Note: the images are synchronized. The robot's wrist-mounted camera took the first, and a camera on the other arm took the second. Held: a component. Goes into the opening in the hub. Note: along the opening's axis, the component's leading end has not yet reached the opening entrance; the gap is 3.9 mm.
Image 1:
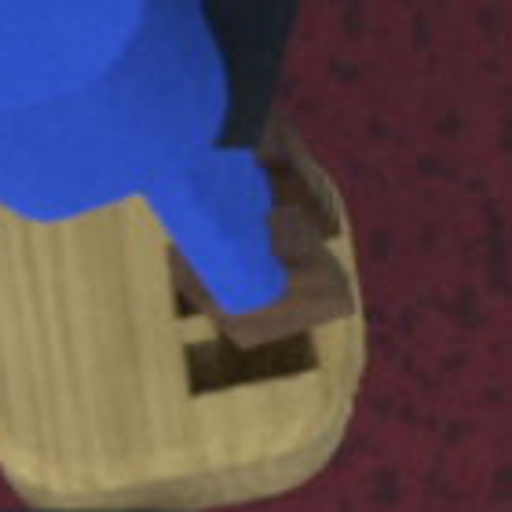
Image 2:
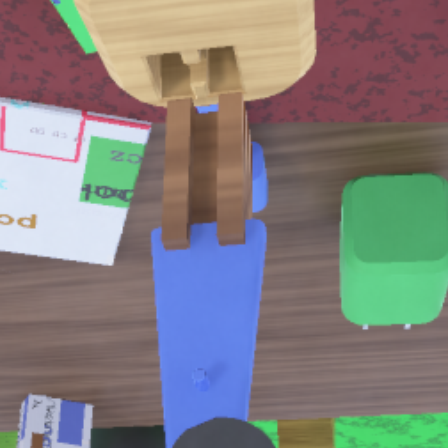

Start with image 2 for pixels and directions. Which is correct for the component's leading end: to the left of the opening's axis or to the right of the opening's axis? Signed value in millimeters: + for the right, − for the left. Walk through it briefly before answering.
Tip at [210, 120], opening at [195, 75]
Gap along the axis ≈ 3.9 mm
Pushed straight in, it lands at [210, 89]
Its miss has a component of 14.2 px to the right
Scale that way ≈ 8.68 px/mm
Offset = 14.2 / 8.68 = 1.6 mm
=> 1.6
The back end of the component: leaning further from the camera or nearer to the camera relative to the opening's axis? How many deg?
14° nearer
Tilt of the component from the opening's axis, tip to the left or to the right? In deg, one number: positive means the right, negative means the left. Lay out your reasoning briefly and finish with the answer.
Tip at [210, 120]
30 mm back along its center line: [206, 349]
If it were straight, that would be at [218, 372]
The difference has a component of 11.0 px to the left
At about 9.46 px/mm, that's 11.0 / 9.46 = 1.2 mm
Its back end leans asin(1.2 / 30) = 2° that way, so its tip points to the right
=> 2
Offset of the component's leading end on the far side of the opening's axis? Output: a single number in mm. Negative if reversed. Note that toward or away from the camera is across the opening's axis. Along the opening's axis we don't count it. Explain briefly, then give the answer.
Image 2: tip at [210, 120], opening at [195, 75]
Image 1: tip at [290, 274], opening at [244, 316]
Let g be the gap along the axis, d the offset away from image 2's camera, and s the offset to the right in image 2
s ≈ 1.6 mm
In image 2 it looks 5.0 mm out along the axis: 0.87 g + 0.5 d = 5.0
In image 1 it looks 3.2 mm across the axis (right is positive): 1.0 d - 0.06 s = 3.2
Solving: g = 3.9 mm, d = 3.3 mm
=> 3.3
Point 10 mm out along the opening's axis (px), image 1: [246, 274]
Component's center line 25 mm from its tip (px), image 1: [200, 170]
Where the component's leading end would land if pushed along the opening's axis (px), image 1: [288, 291]
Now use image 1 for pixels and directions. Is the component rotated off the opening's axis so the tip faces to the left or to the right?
Right
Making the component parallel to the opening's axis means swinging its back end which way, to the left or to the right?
Right
